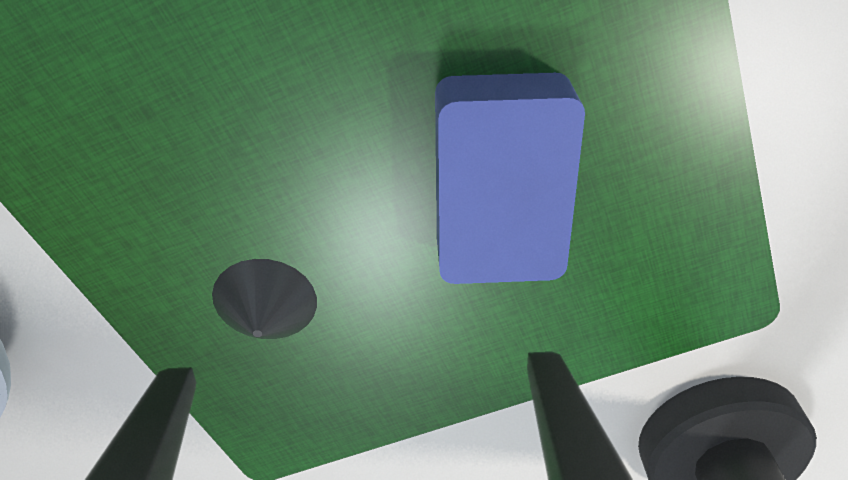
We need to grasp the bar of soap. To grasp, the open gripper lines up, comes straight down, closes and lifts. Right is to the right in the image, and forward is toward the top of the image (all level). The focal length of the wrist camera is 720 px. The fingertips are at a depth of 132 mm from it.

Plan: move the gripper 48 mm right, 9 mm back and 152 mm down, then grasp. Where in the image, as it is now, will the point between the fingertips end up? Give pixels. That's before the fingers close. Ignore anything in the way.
[507, 86]

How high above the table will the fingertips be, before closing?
16 mm

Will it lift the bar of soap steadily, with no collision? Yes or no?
No

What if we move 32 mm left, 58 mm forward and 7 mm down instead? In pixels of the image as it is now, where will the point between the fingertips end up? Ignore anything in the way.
[118, 47]

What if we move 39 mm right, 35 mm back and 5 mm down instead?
[548, 460]

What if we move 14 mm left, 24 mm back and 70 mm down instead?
[325, 253]
